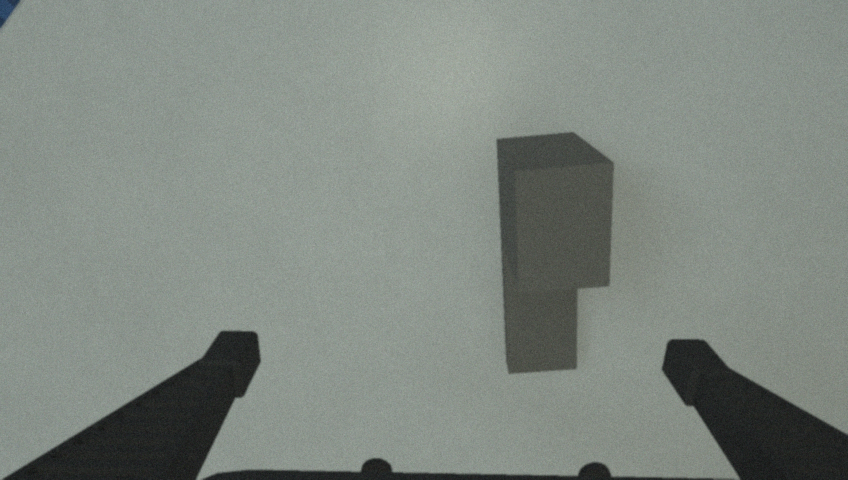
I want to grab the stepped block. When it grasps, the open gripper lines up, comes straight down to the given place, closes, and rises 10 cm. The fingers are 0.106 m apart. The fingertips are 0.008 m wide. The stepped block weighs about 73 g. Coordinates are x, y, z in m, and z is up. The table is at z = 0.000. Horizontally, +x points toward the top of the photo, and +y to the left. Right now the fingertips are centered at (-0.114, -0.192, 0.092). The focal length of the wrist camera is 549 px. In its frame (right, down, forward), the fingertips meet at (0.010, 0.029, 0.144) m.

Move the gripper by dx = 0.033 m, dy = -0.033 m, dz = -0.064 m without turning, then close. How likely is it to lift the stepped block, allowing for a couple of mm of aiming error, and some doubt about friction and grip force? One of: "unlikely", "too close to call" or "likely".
likely

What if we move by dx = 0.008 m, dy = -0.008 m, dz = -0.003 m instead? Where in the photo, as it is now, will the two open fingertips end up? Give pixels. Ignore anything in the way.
(290, 316) and (694, 323)

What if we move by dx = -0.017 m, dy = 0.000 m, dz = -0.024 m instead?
(287, 352) and (625, 358)

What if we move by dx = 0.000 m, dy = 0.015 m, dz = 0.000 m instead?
(204, 347) and (607, 354)

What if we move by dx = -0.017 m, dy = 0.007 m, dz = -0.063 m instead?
(292, 294) and (571, 299)

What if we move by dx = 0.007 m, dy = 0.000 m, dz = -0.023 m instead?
(279, 284) and (636, 290)

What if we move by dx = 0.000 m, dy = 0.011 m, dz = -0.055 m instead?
(274, 262) and (572, 268)

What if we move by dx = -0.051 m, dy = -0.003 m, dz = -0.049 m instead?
(319, 391) and (598, 396)

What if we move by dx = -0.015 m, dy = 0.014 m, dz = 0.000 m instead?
(215, 395) and (602, 402)
